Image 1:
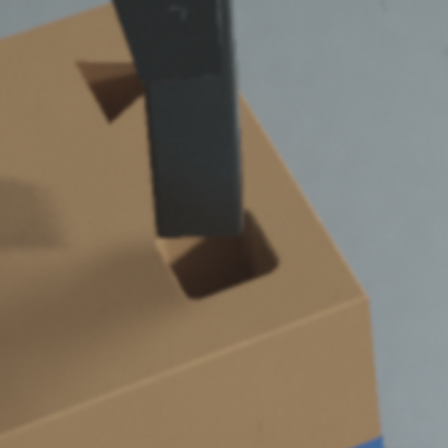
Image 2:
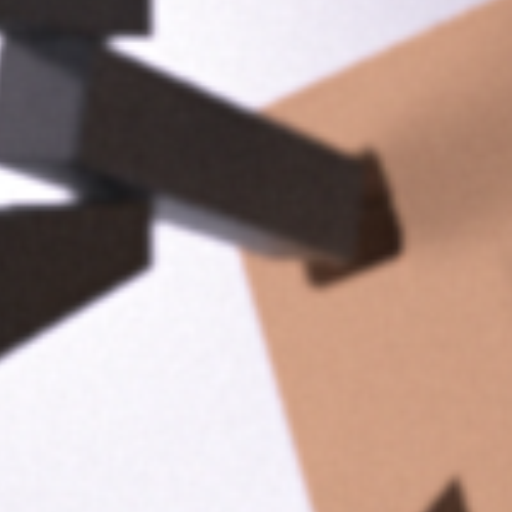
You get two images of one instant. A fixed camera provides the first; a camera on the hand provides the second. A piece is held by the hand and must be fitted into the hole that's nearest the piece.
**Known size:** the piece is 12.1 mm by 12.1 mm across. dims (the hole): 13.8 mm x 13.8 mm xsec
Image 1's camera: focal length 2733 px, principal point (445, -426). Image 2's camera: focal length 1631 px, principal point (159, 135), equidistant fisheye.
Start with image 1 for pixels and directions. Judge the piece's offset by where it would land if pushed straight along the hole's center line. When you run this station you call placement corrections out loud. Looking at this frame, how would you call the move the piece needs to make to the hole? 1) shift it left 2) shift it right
2
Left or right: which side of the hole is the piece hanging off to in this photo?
left
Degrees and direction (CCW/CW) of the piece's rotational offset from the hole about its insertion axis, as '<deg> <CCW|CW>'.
22 CW
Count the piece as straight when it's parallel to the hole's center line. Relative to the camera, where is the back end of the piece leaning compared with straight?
Toward the camera
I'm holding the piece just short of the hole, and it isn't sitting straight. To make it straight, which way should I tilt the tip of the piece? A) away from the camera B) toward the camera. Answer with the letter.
B
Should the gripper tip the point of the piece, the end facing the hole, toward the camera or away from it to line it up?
Toward the camera
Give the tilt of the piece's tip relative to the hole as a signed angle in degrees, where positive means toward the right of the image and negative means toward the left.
-2°
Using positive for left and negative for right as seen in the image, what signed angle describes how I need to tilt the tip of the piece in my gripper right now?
-2°
